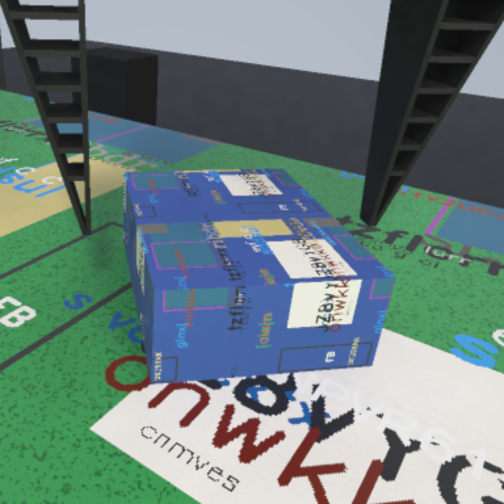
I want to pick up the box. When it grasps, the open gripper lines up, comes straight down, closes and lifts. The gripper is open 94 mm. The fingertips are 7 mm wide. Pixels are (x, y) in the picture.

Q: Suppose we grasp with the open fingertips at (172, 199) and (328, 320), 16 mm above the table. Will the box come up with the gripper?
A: No.
